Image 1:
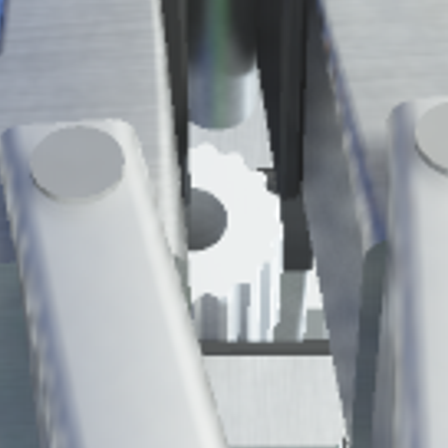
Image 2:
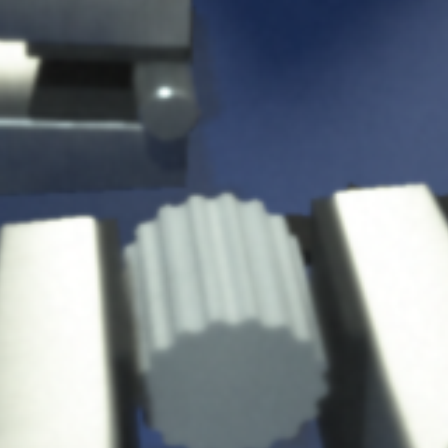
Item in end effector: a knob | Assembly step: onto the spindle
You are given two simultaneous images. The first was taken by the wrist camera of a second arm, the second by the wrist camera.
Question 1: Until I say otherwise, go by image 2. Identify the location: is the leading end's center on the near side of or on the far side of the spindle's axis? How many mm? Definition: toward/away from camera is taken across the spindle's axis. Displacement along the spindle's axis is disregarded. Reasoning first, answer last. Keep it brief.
Image 2: leading end at (210, 264), spindle at (169, 117)
Image 1: leading end at (190, 219), spindle at (216, 100)
Let g be the gap along the axis, d the offset away from image 2's camera, and s the offset to the right in image 2
s ≈ 1.3 mm
In image 2 it looks 12.0 mm out along the axis: 0.58 g + 0.82 d - 0.01 s = 12.0
In image 1 it looks -2.0 mm across the axis (right is positive): -1.0 d + 0.05 s = -2.0
Solving: g = 17.8 mm, d = 2.1 mm
=> 2.1 mm to the far side
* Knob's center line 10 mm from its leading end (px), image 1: (191, 284)
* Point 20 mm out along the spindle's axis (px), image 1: (216, 250)
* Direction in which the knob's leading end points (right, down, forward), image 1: [-0.08, -0.66, -0.74]
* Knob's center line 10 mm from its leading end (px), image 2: (225, 350)
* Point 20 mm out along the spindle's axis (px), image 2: (192, 264)
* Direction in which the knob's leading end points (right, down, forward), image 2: [-0.05, -0.64, 0.77]
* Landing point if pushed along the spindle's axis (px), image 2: (187, 133)
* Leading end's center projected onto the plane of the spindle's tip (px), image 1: (187, 83)
